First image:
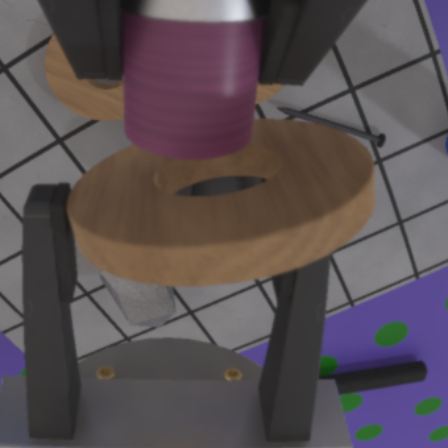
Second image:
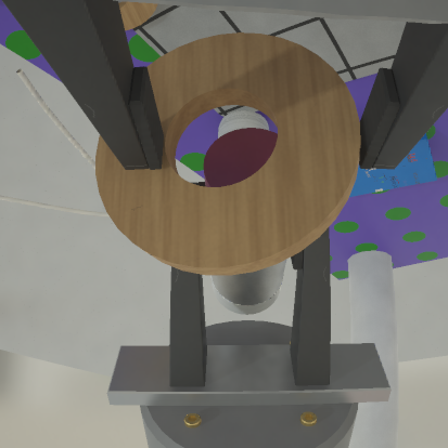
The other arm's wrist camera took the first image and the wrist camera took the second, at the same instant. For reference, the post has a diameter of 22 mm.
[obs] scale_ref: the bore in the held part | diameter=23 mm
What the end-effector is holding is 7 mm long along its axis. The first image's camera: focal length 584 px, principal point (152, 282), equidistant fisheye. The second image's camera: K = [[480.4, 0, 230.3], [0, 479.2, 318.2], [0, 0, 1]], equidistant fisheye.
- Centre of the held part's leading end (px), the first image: (217, 168)
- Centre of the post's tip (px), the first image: (188, 128)
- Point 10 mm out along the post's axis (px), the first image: (185, 178)
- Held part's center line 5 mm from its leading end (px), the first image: (221, 193)
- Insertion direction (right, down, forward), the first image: [0.01, -0.75, -0.66]
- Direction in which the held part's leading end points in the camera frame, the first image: [-0.20, -0.83, -0.52]
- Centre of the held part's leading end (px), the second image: (227, 150)
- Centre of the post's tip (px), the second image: (252, 164)
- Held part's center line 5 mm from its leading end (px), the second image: (221, 138)
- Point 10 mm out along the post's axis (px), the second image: (253, 137)
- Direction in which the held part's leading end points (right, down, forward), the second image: [0.22, 0.14, 0.97]
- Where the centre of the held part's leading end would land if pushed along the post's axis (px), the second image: (228, 169)
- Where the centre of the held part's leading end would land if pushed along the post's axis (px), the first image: (220, 132)
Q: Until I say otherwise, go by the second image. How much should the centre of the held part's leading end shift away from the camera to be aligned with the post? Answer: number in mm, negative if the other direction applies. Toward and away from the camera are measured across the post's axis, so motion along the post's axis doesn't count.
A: 1
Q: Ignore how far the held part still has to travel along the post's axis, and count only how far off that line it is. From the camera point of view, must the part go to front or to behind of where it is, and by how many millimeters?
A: To behind, 1 mm
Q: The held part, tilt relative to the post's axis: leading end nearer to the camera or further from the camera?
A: Further
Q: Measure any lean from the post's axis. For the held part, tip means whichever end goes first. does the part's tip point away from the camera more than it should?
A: yes
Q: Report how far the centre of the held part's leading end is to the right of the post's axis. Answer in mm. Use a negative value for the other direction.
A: -5
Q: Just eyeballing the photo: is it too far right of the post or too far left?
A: It's too far left.
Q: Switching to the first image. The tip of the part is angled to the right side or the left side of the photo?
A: It is angled to the left side.
